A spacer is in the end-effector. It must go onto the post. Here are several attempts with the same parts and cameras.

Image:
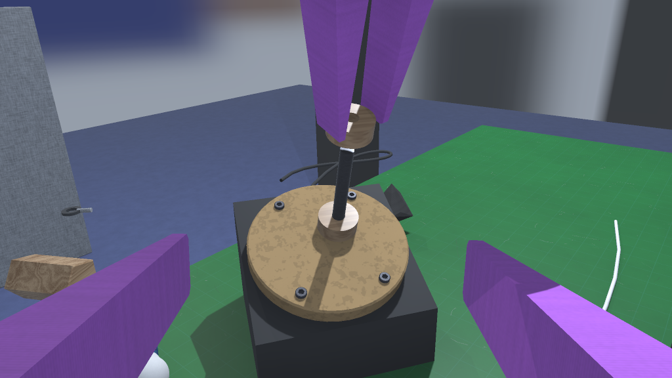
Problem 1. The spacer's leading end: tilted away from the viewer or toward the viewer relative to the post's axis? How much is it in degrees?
0 deg
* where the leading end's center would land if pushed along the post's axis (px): [347, 149]

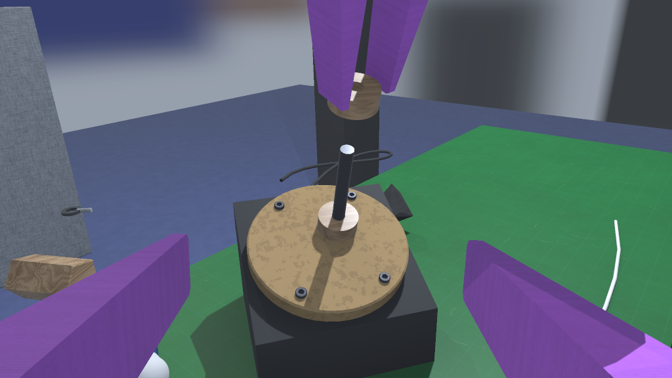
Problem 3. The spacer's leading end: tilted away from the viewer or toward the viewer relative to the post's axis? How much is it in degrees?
0 deg
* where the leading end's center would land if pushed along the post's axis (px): [346, 153]

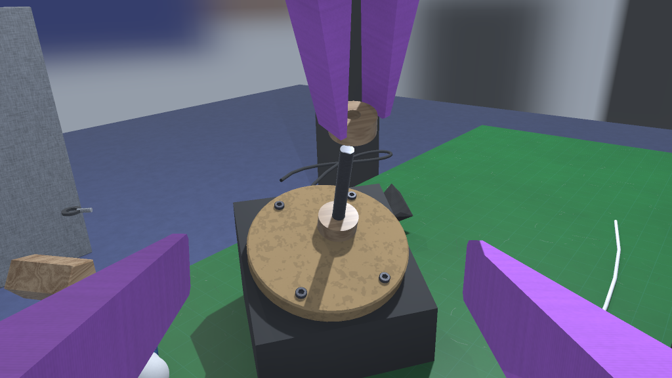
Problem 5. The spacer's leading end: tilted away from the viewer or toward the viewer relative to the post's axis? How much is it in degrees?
0 deg
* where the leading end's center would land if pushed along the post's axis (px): [350, 149]

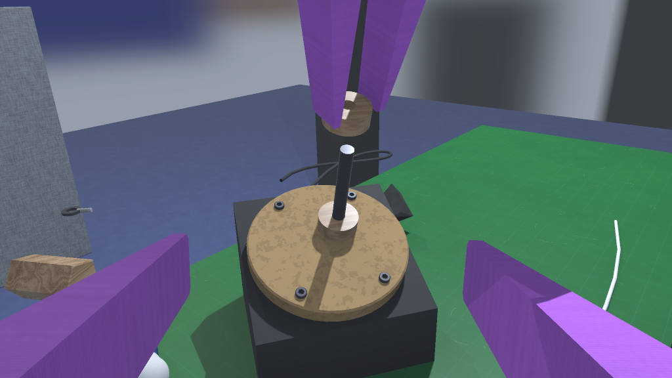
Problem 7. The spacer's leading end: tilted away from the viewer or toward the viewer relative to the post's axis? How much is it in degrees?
0 deg
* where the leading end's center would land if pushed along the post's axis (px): [342, 145]

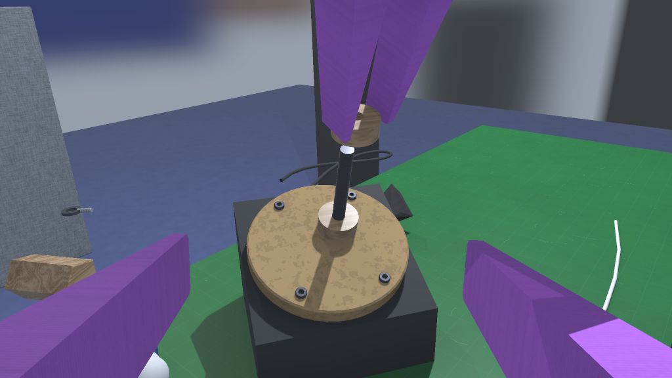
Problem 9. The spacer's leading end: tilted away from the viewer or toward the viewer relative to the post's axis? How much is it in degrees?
toward, 4 deg
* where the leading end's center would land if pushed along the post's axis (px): [352, 152]

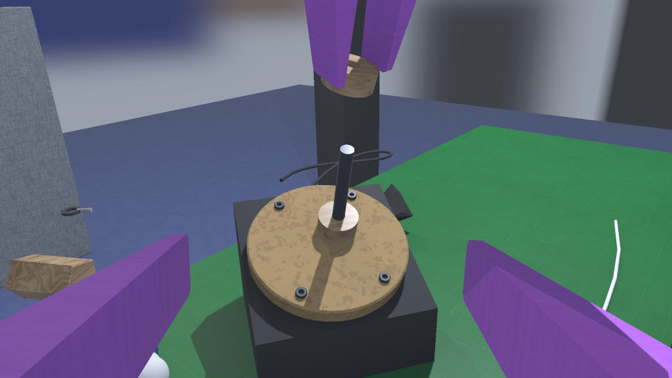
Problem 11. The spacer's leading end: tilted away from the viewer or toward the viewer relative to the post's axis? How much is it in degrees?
toward, 9 deg
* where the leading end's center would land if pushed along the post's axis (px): [339, 153]
